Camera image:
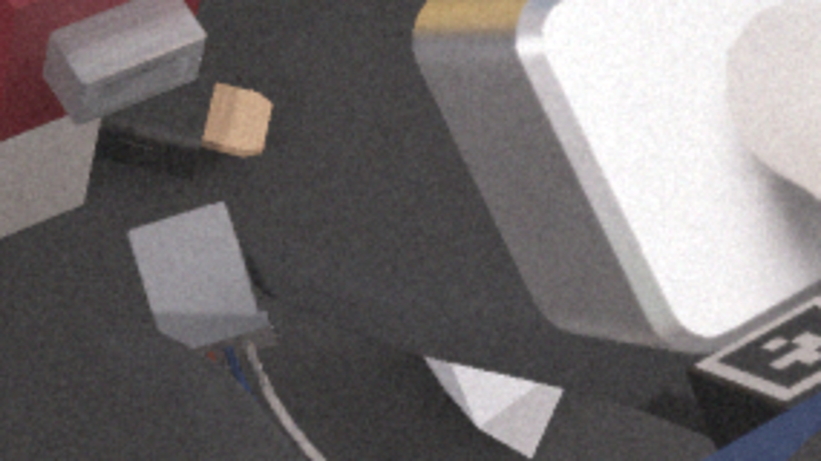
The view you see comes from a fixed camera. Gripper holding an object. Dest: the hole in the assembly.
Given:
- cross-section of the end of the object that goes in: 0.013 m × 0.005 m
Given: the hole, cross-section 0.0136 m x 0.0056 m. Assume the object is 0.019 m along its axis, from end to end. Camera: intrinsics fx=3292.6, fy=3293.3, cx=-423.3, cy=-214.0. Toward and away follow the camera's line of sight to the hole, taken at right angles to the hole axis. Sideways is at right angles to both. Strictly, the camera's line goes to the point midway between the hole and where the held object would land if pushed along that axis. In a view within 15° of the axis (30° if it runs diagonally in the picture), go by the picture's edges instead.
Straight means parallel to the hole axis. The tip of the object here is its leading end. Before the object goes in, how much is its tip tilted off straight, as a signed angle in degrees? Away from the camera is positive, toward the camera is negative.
+7°

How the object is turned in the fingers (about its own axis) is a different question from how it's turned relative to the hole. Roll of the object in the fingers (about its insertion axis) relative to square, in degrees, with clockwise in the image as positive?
-12°

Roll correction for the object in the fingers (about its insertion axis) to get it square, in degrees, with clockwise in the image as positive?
12°

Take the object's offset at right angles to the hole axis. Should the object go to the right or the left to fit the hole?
It should go to the right.

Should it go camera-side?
Yes.

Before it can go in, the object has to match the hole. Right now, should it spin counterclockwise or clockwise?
clockwise

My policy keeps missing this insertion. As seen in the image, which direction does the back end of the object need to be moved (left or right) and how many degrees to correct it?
Right, 14 degrees

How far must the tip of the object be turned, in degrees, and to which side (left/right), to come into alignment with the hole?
14 degrees, left
